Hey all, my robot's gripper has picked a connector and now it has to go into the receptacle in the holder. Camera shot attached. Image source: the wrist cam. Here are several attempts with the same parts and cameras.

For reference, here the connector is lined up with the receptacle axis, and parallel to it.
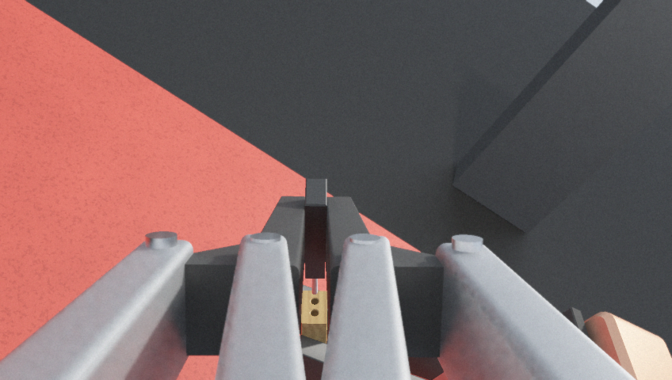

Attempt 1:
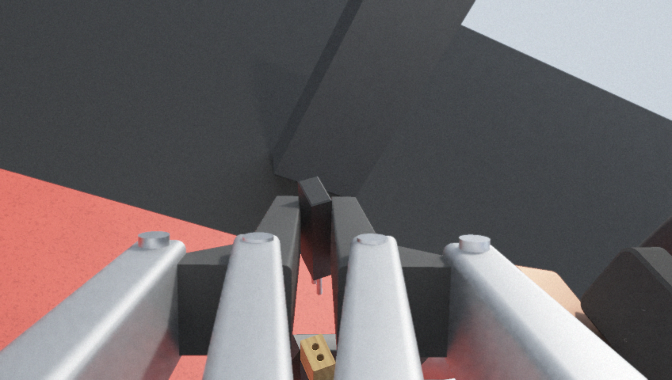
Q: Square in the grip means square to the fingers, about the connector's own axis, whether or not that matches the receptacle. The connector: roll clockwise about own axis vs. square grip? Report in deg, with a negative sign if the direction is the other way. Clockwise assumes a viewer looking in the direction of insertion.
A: -21.8

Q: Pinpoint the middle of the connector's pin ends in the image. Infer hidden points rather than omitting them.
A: (316, 287)

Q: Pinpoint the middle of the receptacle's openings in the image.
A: (317, 352)

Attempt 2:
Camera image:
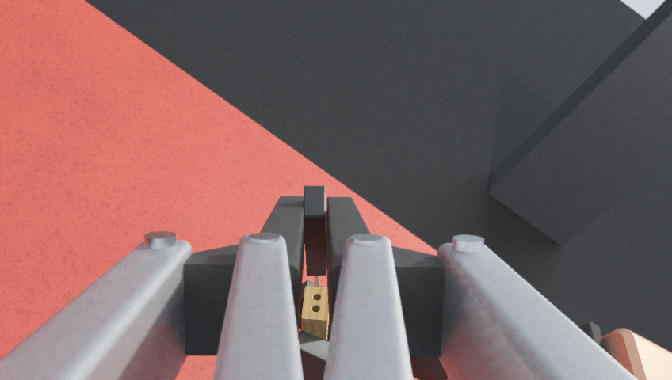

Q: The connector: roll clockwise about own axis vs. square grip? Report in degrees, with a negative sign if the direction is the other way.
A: -0.1

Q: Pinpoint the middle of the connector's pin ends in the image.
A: (317, 277)

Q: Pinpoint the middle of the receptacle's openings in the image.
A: (316, 302)

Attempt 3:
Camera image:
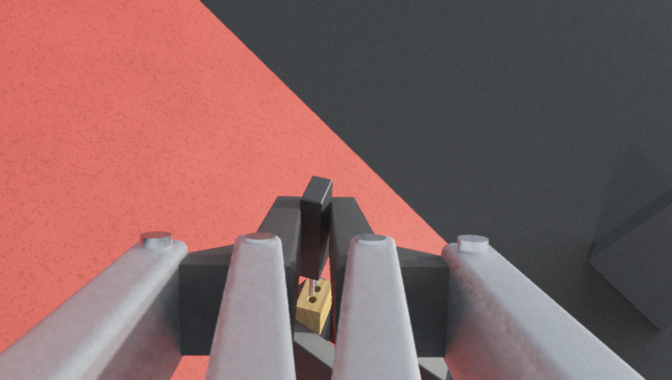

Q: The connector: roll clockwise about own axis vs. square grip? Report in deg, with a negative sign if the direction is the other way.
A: +17.2

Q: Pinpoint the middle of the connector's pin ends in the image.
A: (313, 288)

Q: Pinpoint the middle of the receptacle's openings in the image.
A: (314, 293)

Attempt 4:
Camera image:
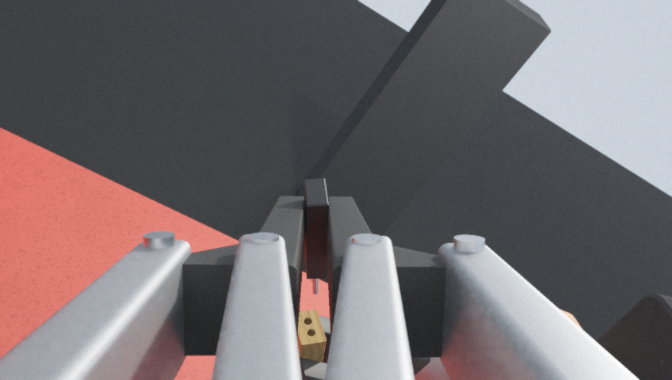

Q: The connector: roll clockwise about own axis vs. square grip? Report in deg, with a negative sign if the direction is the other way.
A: -5.7

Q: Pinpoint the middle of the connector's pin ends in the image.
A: (314, 286)

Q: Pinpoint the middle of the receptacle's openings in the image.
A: (309, 326)

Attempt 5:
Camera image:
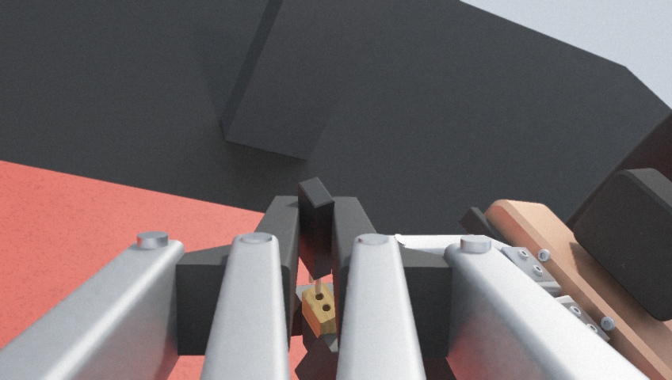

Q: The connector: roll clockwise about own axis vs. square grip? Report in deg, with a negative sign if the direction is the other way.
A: -27.1

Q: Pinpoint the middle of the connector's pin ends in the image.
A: (314, 286)

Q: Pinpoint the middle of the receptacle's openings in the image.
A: (322, 302)
